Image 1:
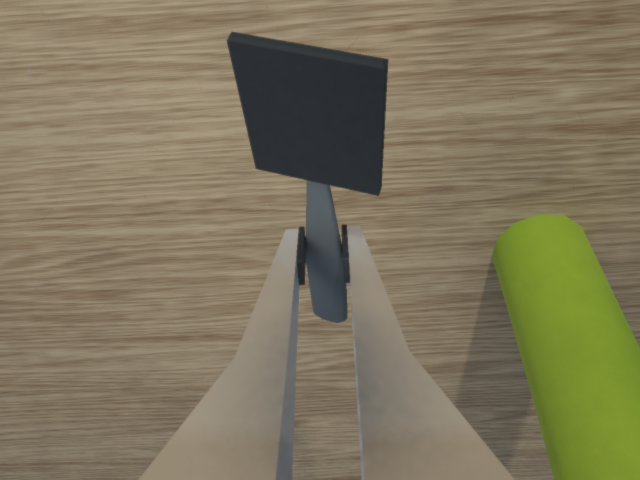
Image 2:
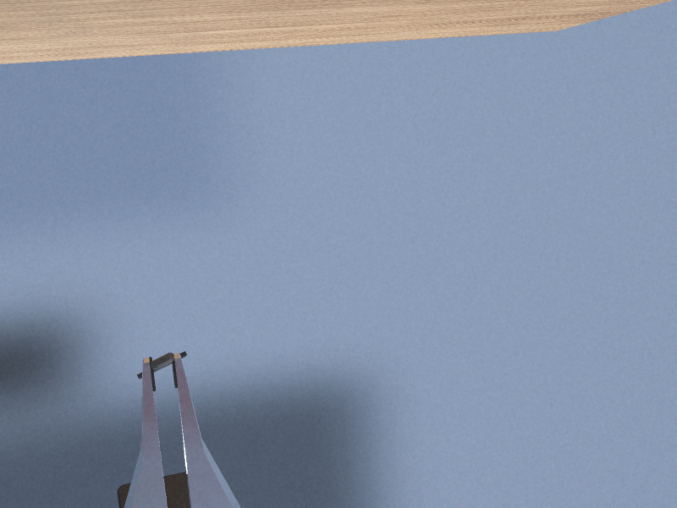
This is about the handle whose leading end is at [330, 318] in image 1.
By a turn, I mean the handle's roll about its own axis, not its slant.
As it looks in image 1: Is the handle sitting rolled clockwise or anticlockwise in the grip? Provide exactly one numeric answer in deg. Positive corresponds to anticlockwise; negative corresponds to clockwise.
-18

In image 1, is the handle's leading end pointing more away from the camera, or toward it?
away

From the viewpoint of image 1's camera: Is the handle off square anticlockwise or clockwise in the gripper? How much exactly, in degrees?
clockwise, 18 deg
